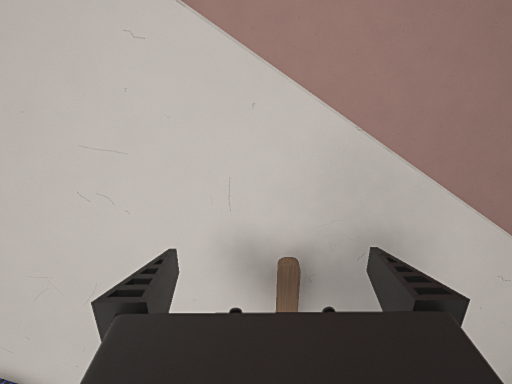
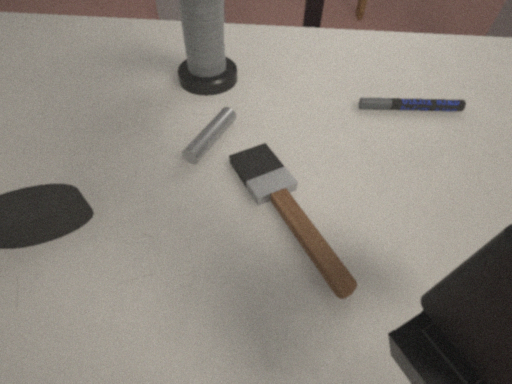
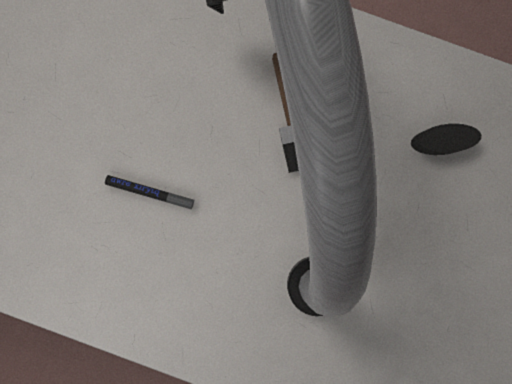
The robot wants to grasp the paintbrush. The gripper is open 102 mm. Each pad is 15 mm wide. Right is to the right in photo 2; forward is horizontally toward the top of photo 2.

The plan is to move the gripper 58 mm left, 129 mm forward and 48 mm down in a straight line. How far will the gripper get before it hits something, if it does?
All the way
